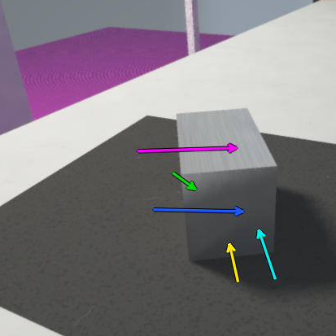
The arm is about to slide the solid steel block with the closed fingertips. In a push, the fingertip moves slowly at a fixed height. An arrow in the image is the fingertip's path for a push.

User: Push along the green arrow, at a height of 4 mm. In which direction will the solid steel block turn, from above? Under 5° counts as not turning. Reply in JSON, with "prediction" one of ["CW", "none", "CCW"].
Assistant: {"prediction": "none"}
